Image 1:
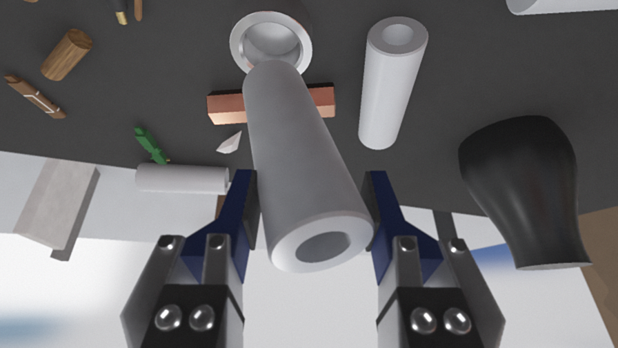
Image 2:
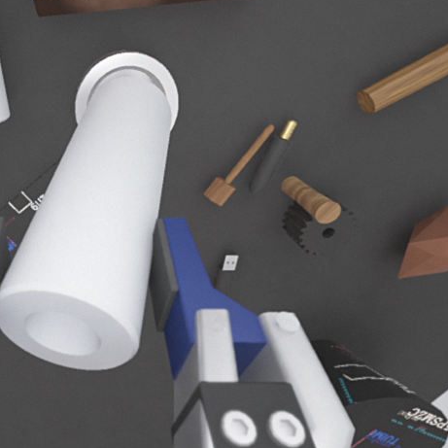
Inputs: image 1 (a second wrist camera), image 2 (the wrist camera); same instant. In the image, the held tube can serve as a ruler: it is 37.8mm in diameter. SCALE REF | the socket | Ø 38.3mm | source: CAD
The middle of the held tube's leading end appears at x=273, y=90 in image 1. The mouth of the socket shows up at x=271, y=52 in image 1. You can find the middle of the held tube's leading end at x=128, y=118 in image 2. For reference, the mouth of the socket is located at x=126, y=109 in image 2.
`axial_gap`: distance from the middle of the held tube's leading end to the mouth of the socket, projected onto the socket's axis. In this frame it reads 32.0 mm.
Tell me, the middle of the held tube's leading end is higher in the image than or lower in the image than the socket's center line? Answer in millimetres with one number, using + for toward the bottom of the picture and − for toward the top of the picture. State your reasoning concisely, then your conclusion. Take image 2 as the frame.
Tip at x=128, y=118, socket at x=126, y=109
Gap along the axis ≈ 32.0 mm
Pushed straight in, it lands at x=121, y=105
Its miss has a component of 3.3 px toward the top of the picture
Scale that way ≈ 1.98 px/mm
Offset = 3.3 / 1.98 = 1.7 mm
Final answer: -1.7
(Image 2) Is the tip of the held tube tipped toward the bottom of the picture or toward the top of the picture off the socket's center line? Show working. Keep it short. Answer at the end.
Tip at x=128, y=118
50 mm back along its center line: x=106, y=187
If it were straight, that would be at x=144, y=150
The difference has a component of 41.2 px toward the bottom of the picture
At about 2.81 px/mm, that's 41.2 / 2.81 = 14.7 mm
Its back end leans asin(14.7 / 50) = 17° that way, so its tip points toward the top of the picture
Final answer: up
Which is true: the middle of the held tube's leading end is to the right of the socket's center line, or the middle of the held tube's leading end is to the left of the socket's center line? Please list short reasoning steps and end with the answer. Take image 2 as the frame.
Tip at x=128, y=118, socket at x=126, y=109
Gap along the axis ≈ 32.0 mm
Pushed straight in, it lands at x=121, y=105
Its miss has a component of 5.1 px left
Scale that way ≈ 1.92 px/mm
Offset = 5.1 / 1.92 = 2.7 mm
Final answer: left
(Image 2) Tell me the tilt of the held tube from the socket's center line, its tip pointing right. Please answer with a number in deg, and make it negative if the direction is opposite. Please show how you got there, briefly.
Tip at x=128, y=118
50 mm back along its center line: x=106, y=187
If it were straight, that would be at x=144, y=150
The difference has a component of 33.4 px left
At about 2.93 px/mm, that's 33.4 / 2.93 = 11.4 mm
Its back end leans asin(11.4 / 50) = 13° that way, so its tip points right
Final answer: 13
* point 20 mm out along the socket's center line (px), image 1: x=270, y=74
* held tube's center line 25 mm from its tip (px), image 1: x=280, y=113
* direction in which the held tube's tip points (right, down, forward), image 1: [-0.23, -0.71, 0.67]
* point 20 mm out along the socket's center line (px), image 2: x=130, y=117
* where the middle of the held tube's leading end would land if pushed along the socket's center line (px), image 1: x=275, y=54
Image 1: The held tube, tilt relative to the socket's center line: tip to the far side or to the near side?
far side
